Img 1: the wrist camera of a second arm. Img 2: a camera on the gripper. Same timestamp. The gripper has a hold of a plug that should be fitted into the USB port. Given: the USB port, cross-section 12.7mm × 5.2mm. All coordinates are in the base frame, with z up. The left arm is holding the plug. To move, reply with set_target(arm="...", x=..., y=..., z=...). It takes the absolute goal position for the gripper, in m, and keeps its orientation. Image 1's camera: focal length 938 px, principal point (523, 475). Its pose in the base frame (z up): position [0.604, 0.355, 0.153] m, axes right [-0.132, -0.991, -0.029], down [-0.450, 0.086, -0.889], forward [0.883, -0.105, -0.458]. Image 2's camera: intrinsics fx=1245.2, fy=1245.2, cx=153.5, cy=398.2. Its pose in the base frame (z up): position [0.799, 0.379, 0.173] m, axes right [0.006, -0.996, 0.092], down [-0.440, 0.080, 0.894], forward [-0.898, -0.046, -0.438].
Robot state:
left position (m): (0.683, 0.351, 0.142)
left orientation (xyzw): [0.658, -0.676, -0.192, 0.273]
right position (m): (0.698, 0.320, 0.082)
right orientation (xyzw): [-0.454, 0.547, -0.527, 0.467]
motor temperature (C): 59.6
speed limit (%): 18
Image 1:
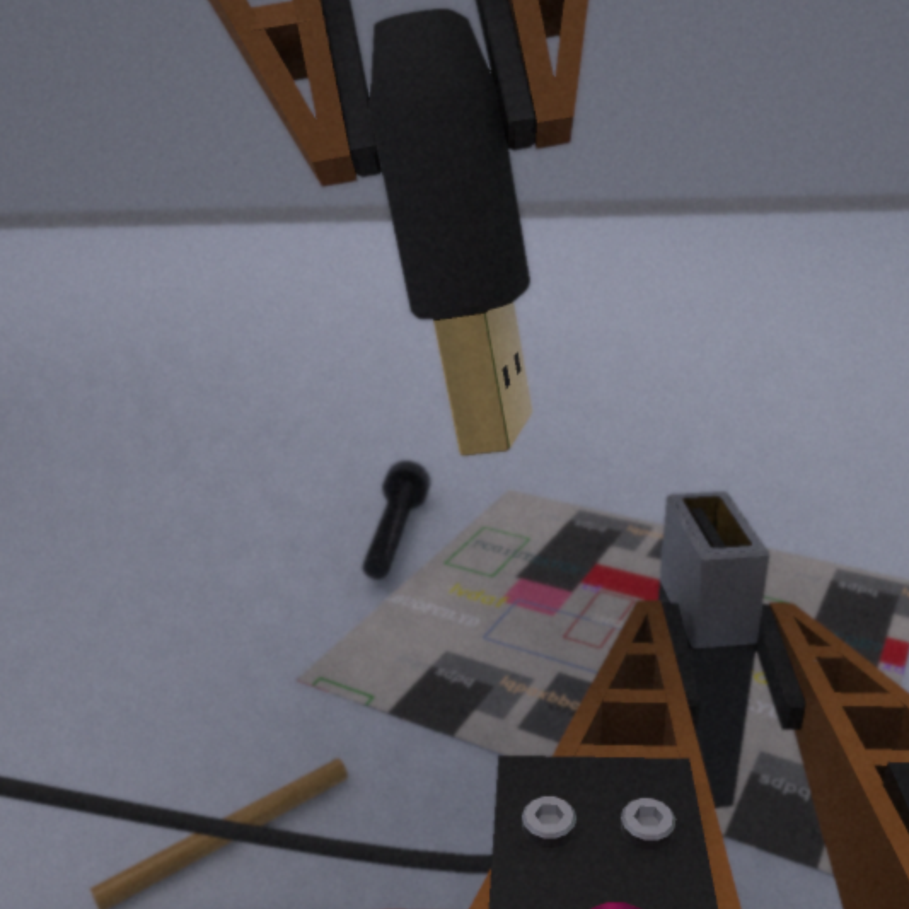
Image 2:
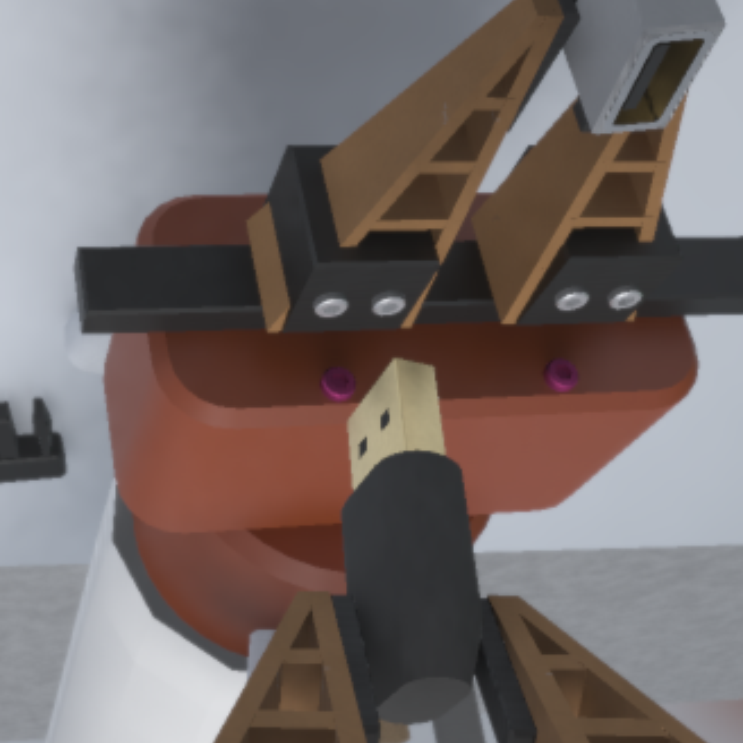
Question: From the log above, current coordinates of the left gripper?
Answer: (0.683, 0.351, 0.142)
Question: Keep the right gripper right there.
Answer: set_target(arm="right", x=0.698, y=0.320, z=0.082)
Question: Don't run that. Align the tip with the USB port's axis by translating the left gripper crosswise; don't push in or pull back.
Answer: set_target(arm="left", x=0.702, y=0.322, z=0.141)
